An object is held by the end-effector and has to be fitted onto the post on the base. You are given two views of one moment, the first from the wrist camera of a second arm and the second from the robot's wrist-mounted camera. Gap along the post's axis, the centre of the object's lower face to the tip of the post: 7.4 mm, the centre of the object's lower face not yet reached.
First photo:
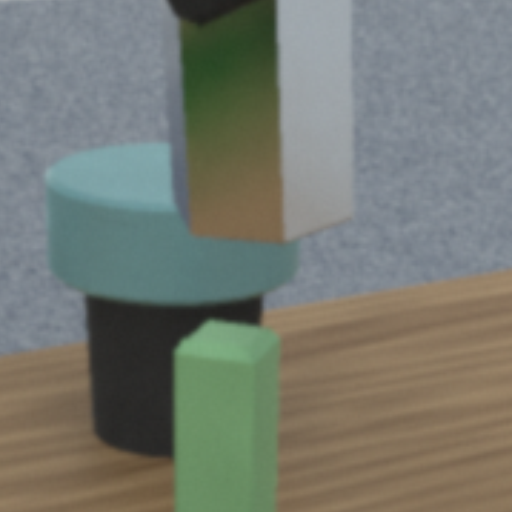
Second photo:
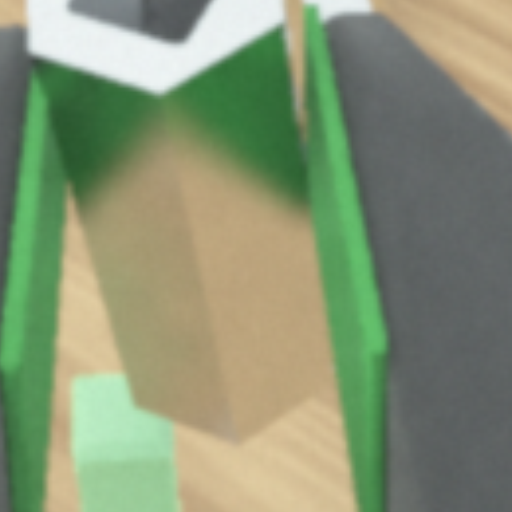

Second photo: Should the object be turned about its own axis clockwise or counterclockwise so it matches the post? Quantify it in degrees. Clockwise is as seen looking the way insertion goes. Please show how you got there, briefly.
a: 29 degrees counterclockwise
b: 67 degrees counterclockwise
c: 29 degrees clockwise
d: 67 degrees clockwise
Across its leading end, its midline runs from (135, 314) to (329, 381)
Matched to the post, that would run from (123, 359) to (338, 336)
So it's rolled about 29° clockwise
=> a
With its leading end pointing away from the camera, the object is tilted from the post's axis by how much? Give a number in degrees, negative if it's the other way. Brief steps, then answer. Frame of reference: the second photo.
If it were straight, the object would be seen about 31° from end-on
It's seen about 32° from end-on
Its rear end leans 32 - 31 = 1° away from the camera, so its leading end points toward the camera
=> -1
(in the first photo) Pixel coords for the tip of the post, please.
(227, 333)
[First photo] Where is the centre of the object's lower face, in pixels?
(262, 212)
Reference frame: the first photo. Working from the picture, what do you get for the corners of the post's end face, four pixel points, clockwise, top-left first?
(181, 340), (206, 318), (272, 327), (249, 349)
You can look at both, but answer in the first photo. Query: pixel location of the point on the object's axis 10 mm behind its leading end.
(257, 82)
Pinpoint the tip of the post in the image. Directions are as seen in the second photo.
(122, 409)
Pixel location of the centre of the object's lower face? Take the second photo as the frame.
(231, 347)
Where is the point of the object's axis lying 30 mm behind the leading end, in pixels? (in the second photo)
(166, 40)
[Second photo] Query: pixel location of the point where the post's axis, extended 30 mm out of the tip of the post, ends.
(95, 134)
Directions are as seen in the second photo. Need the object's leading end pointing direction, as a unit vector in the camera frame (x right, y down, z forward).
[0.04, 0.61, 0.79]
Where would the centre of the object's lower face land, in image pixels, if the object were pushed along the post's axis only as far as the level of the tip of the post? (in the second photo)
(232, 406)
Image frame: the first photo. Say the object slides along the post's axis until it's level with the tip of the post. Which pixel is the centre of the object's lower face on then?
(260, 305)
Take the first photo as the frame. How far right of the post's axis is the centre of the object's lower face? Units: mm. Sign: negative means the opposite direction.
+2.5
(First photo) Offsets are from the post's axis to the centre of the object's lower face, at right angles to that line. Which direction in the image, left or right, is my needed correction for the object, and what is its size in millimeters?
Left, 2.5 mm
